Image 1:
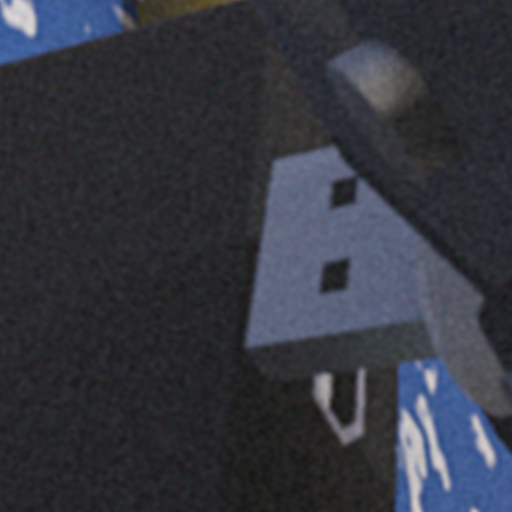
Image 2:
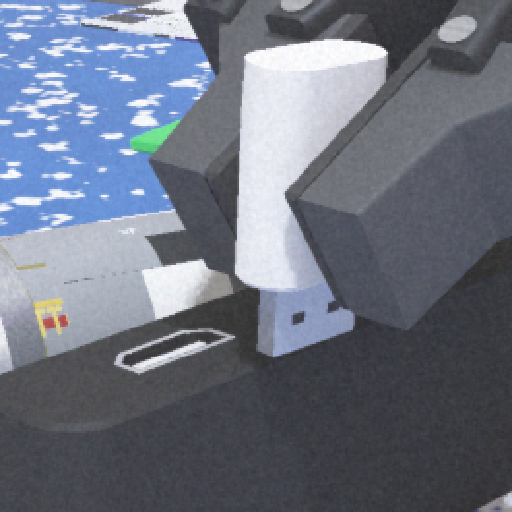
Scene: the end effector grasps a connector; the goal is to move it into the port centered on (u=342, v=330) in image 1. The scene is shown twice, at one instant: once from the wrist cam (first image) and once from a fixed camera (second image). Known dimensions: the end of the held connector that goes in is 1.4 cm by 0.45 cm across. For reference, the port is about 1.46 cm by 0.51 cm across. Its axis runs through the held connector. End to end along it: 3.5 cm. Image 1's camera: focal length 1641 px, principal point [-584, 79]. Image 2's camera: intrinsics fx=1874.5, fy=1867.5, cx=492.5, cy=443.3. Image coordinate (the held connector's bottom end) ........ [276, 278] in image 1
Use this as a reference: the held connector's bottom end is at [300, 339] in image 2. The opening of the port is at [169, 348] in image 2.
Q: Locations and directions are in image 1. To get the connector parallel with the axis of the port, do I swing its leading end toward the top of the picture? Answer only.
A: Yes
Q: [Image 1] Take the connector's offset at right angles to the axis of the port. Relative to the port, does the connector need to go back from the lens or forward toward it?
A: Back from the lens, 16 mm.
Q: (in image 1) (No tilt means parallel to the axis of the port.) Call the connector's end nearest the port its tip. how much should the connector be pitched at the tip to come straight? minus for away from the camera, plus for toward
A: +4°
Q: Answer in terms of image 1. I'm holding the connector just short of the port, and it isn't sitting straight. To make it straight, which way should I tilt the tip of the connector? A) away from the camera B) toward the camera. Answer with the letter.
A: B
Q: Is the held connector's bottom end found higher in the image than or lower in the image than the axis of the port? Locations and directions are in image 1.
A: Higher
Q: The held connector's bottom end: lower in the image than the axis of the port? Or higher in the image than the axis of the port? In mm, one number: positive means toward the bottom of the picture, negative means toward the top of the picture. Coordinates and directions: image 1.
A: -3
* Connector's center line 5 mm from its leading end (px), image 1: [374, 260]
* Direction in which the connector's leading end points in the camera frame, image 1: [-0.64, 0.28, 0.72]
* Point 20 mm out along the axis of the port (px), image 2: [162, 191]
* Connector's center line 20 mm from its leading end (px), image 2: [310, 181]
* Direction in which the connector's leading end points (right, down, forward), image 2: [-0.10, 0.90, 0.42]
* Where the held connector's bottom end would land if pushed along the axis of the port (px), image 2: [300, 355]
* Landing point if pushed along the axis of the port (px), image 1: [236, 285]
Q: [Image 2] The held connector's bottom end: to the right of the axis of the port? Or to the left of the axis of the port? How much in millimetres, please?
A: 16 mm right
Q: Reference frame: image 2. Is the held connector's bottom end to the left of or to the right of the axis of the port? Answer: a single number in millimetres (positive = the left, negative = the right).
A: -16
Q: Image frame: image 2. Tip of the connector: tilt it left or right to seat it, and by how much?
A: Right by 4°
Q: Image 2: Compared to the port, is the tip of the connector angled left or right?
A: Left.
